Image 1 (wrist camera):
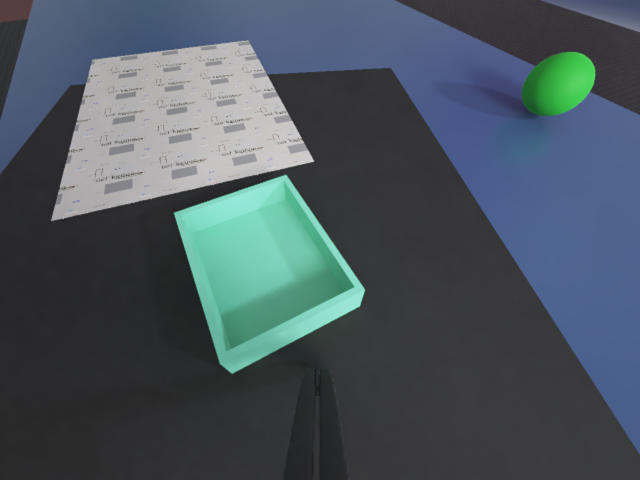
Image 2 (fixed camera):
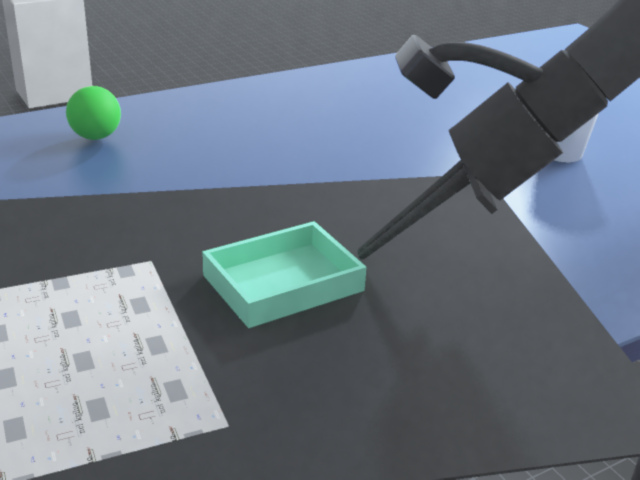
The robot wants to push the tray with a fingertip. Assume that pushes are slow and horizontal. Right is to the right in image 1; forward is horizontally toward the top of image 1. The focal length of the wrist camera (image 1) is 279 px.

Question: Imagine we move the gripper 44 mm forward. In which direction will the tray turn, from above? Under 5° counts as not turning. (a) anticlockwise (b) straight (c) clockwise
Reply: a

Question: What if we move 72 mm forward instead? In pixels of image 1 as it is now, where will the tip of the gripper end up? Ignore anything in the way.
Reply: (318, 256)
